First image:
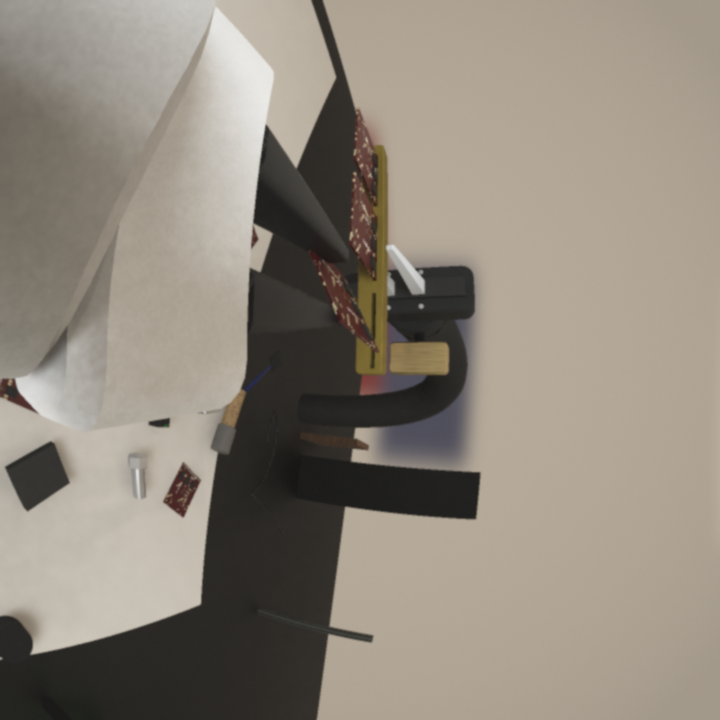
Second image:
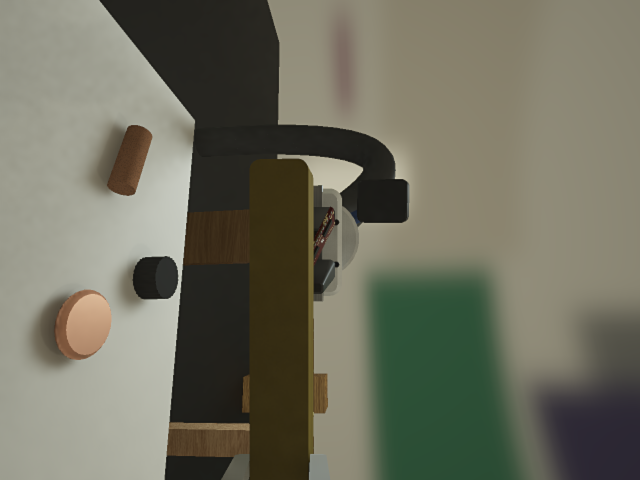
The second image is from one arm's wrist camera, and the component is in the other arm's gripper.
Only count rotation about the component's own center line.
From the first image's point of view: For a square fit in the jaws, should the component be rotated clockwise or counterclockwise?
clockwise

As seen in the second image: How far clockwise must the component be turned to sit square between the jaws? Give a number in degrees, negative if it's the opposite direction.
-27
